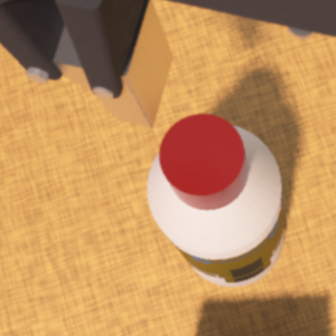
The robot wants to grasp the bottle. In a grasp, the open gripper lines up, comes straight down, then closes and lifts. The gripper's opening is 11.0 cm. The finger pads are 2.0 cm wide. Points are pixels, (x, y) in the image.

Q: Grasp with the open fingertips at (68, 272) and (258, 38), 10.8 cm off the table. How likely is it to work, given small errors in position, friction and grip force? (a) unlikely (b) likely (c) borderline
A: a
